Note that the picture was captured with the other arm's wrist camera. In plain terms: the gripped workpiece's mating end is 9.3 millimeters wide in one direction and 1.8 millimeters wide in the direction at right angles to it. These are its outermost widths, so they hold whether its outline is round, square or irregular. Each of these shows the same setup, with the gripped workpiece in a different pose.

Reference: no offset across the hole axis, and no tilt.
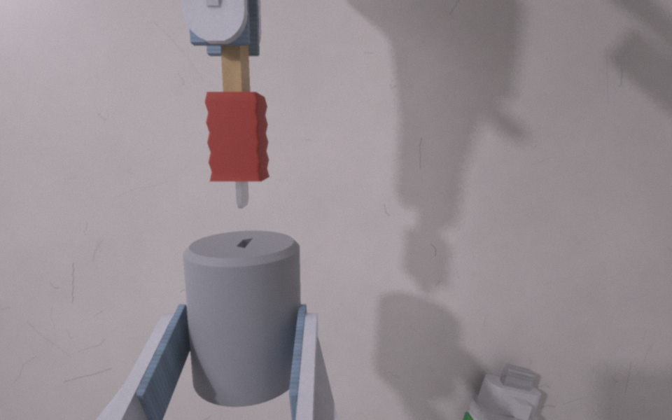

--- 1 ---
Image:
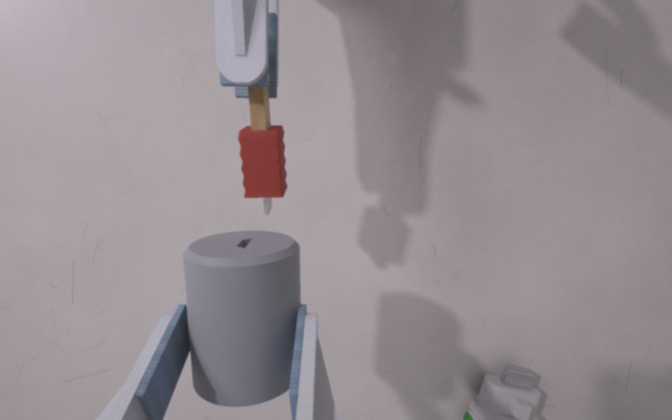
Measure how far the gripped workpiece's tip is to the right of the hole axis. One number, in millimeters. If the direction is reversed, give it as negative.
+8.5
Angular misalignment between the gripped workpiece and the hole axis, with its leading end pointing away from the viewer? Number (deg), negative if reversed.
+10
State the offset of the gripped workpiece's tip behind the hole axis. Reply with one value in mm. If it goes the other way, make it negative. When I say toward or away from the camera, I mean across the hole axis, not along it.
+32.3
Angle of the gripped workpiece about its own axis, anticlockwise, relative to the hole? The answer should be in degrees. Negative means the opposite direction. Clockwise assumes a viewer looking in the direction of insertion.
0

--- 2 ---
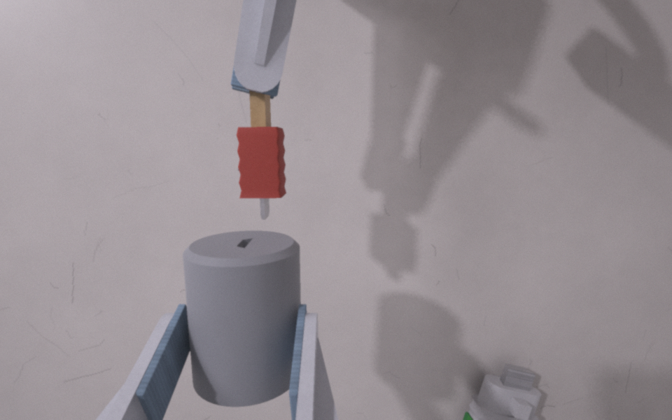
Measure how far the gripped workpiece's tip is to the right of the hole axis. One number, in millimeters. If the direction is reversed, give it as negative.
+7.1
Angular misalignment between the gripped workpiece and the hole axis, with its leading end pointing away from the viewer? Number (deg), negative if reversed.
-1
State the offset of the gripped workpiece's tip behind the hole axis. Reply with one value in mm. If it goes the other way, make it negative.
+22.9
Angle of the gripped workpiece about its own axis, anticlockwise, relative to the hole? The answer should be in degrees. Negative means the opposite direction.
0

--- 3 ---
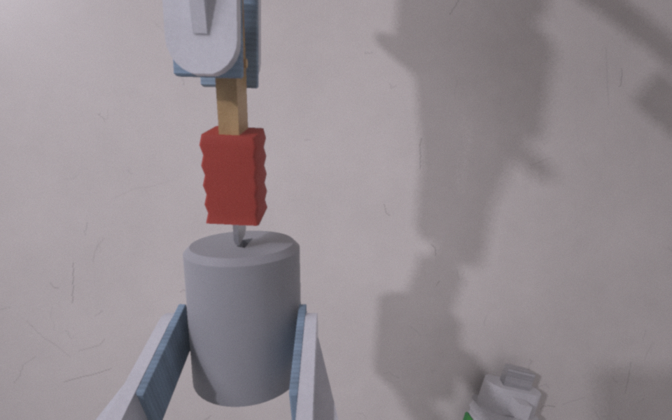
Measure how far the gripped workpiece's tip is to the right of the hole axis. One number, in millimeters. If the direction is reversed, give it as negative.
-1.3
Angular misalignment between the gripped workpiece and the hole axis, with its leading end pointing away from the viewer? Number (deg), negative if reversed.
+12
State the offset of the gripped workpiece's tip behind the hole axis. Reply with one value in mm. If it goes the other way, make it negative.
-2.5
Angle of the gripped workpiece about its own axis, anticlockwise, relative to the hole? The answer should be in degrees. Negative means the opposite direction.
0

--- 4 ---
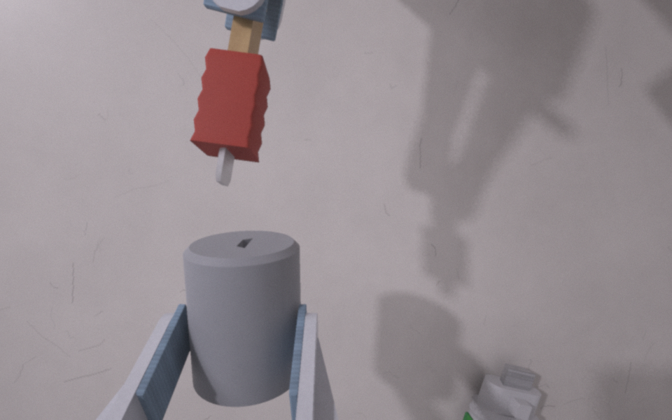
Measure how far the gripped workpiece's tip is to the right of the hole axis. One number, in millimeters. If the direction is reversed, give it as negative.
-5.3
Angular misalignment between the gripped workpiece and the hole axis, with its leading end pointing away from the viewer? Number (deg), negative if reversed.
-15
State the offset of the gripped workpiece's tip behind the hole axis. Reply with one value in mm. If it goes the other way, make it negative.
-14.9
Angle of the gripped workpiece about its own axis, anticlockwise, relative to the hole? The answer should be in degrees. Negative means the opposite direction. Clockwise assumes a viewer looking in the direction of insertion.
+1

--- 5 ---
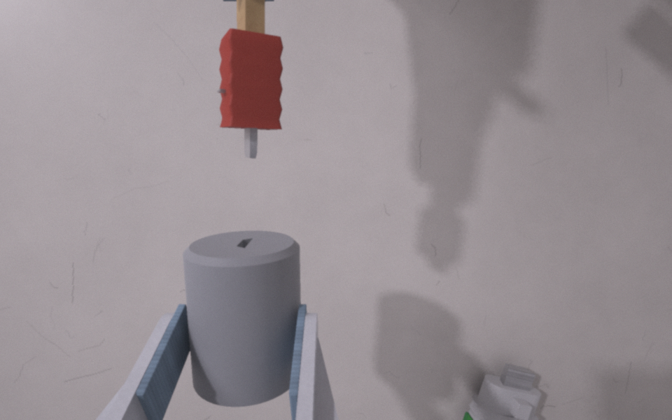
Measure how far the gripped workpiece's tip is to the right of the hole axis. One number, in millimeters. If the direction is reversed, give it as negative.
+2.8
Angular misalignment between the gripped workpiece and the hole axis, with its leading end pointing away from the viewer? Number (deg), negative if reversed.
0
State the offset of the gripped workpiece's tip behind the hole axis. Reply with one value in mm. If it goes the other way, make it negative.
-2.8
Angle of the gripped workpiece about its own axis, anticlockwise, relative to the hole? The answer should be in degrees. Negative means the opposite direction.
+26

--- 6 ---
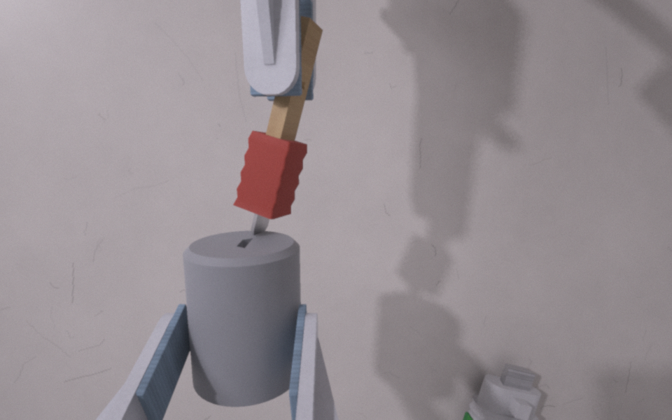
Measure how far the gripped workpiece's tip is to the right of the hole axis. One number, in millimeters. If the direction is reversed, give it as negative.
+4.2
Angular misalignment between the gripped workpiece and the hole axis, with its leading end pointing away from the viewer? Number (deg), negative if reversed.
+6
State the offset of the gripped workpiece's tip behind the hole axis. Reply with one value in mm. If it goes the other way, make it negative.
+9.9
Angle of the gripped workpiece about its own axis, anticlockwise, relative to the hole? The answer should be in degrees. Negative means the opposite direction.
-19

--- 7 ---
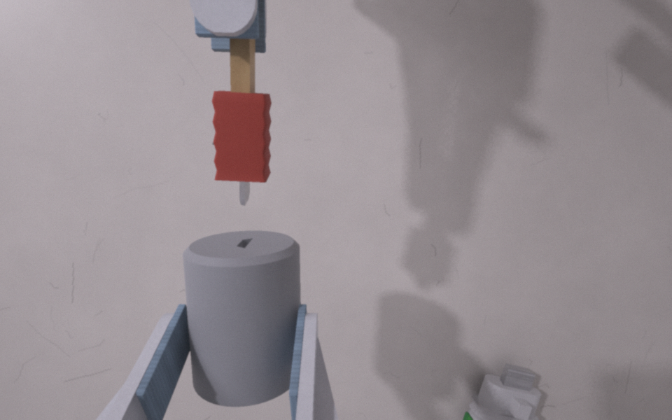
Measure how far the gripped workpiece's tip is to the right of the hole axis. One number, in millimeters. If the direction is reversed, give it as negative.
+0.6
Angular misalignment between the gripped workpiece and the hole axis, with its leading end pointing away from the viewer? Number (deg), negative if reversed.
+8
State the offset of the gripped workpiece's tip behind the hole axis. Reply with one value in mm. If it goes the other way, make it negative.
+2.8
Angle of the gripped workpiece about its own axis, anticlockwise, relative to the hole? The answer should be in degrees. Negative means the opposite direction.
+4
